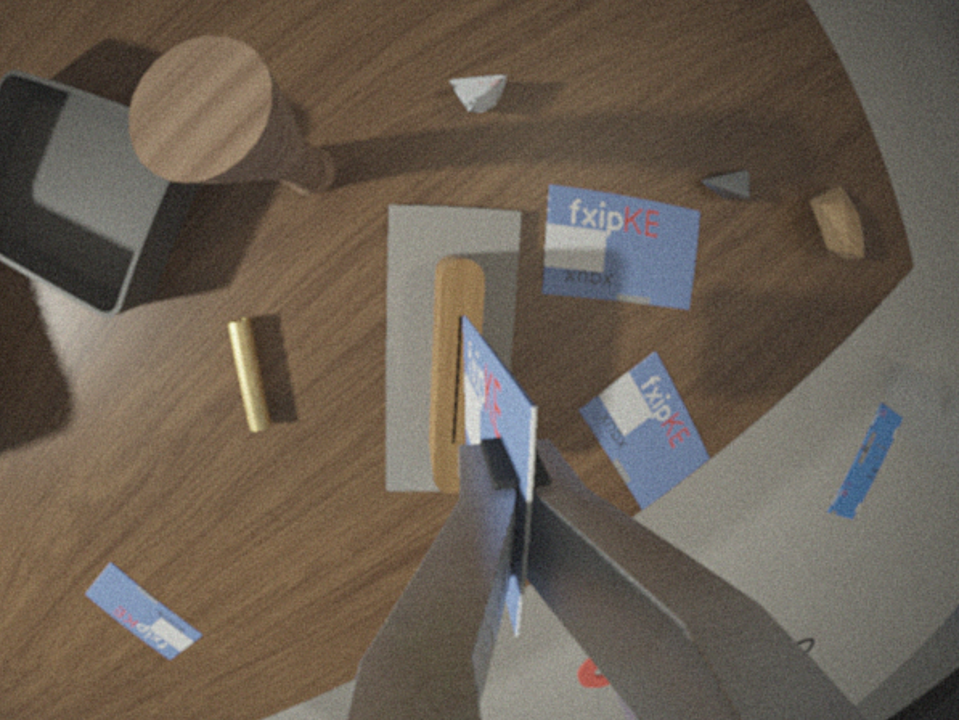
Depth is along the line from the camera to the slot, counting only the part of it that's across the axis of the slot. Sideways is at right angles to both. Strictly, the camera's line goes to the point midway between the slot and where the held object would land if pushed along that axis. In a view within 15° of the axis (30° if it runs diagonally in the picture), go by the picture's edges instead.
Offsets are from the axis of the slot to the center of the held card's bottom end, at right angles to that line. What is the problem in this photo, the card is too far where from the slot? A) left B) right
B
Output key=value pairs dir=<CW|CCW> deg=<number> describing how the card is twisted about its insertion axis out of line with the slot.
dir=CCW deg=5
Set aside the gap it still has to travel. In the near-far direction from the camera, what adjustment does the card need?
Move it farther from the camera.
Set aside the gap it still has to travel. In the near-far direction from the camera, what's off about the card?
It's too near the camera.
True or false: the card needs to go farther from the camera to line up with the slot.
True
